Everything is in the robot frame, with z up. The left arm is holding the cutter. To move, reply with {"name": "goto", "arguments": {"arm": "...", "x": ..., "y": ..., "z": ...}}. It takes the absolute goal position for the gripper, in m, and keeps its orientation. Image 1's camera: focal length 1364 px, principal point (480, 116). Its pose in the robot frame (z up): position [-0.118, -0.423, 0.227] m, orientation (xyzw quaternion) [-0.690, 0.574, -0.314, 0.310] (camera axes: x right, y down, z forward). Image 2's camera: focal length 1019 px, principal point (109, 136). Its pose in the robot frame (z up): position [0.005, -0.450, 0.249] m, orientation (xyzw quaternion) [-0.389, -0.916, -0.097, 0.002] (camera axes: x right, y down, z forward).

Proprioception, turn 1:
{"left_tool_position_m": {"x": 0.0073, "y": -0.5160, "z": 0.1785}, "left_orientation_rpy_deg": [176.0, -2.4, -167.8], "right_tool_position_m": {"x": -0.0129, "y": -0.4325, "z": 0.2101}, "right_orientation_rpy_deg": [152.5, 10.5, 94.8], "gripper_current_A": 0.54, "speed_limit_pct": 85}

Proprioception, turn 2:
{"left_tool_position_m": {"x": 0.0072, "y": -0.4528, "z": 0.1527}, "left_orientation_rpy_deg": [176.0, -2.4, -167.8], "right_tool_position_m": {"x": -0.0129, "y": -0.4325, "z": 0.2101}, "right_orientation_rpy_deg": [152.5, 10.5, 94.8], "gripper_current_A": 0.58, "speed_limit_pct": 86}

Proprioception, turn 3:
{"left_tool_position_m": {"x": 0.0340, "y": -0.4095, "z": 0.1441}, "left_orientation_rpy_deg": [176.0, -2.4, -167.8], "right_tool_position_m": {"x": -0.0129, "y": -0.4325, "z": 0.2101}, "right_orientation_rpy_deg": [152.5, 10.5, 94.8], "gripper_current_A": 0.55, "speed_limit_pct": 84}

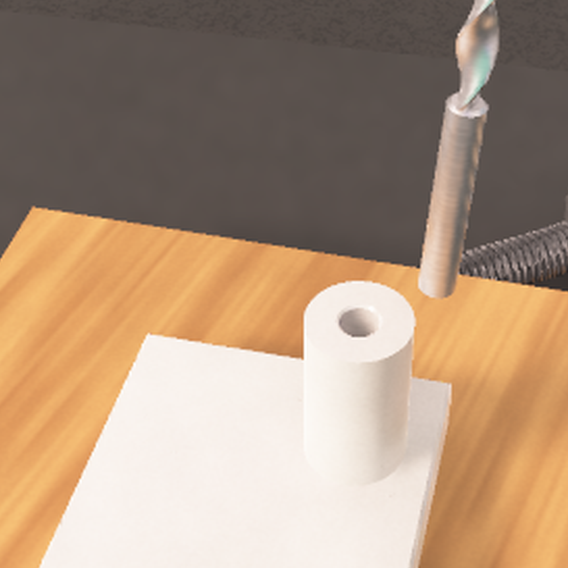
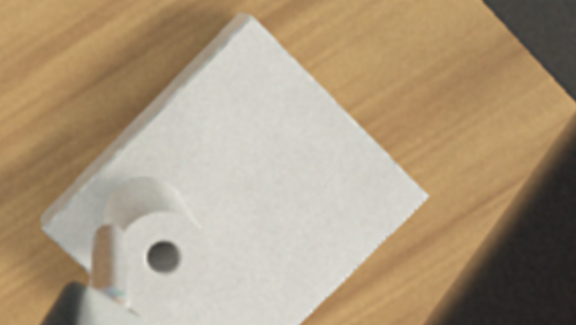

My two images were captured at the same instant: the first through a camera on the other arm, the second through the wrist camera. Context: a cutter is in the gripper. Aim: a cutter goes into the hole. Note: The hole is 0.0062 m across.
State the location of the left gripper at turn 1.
{"x": 0.0073, "y": -0.5160, "z": 0.1785}
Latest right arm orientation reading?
[152.5, 10.5, 94.8]
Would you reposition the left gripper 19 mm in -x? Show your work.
Now at {"x": 0.0340, "y": -0.4095, "z": 0.1441}
Move by {"x": -0.0190, "y": 0.0000, "z": 0.0000}
x: 0.0340 - 0.0190 = 0.0150
y: -0.4095 + 0.0000 = -0.4095
z: 0.1441 + 0.0000 = 0.1441
Answer: {"name": "goto", "arguments": {"arm": "left", "x": 0.0150, "y": -0.4095, "z": 0.1441}}
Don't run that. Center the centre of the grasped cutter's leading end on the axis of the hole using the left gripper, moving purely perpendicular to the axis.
{"name": "goto", "arguments": {"arm": "left", "x": 0.0307, "y": -0.3983, "z": 0.1441}}
